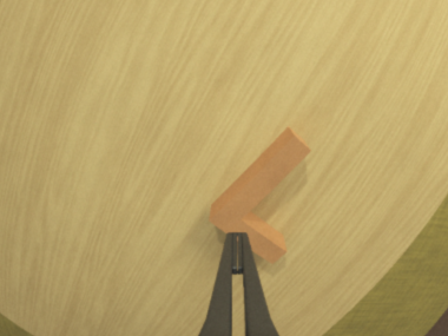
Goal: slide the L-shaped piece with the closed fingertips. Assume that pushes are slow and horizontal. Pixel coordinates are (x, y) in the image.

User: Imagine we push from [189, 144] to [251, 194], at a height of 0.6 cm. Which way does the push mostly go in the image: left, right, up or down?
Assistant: right

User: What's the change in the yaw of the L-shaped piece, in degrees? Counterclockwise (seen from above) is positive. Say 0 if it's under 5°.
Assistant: 0
